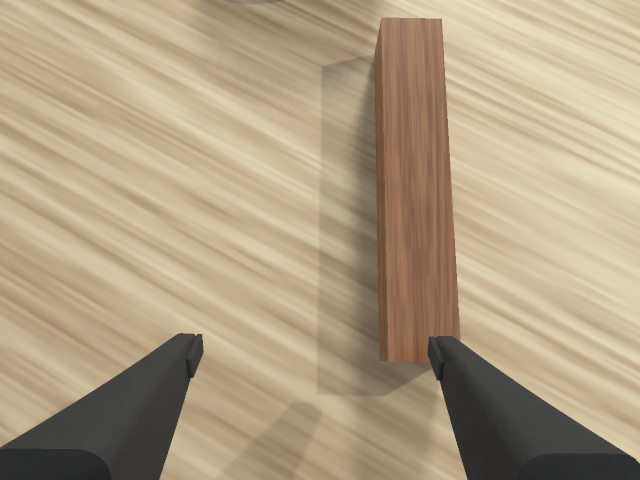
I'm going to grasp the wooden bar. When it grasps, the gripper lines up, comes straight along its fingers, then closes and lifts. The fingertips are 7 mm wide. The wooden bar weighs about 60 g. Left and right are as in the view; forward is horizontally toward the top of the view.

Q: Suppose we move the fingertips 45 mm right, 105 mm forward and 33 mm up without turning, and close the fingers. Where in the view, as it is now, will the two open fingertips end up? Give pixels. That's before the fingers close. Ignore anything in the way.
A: (342, 0) and (575, 4)

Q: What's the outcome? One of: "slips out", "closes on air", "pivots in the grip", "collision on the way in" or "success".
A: closes on air

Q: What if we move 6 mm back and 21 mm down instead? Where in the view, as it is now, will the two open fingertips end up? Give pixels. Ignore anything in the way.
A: (215, 360) and (415, 362)

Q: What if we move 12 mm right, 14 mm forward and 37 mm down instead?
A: (255, 310) and (434, 312)

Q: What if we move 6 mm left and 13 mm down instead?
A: (194, 343) and (401, 345)

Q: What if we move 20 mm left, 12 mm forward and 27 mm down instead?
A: (169, 313) and (358, 315)

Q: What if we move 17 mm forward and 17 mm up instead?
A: (194, 283) and (437, 285)

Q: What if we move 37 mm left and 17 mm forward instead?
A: (97, 289) and (316, 292)
